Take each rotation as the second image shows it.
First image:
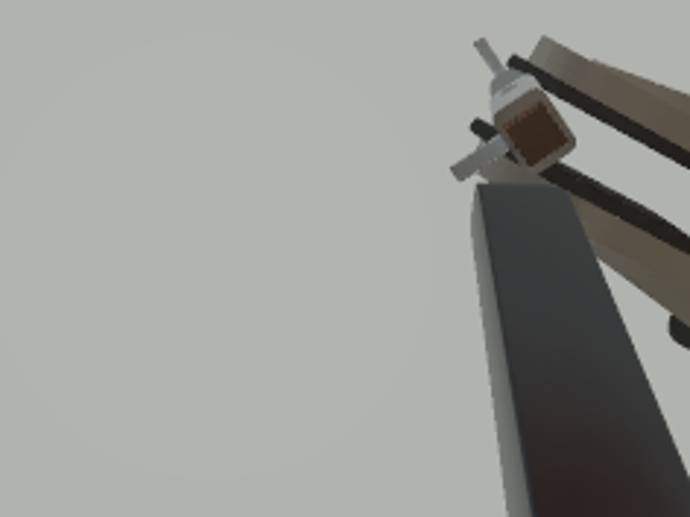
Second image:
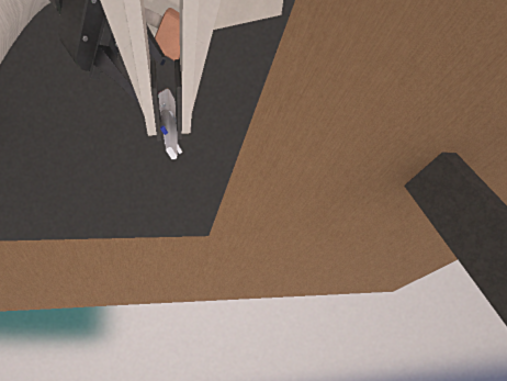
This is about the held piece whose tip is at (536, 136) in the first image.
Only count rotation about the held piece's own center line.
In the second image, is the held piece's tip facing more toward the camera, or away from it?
Away

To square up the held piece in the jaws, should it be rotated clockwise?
Yes
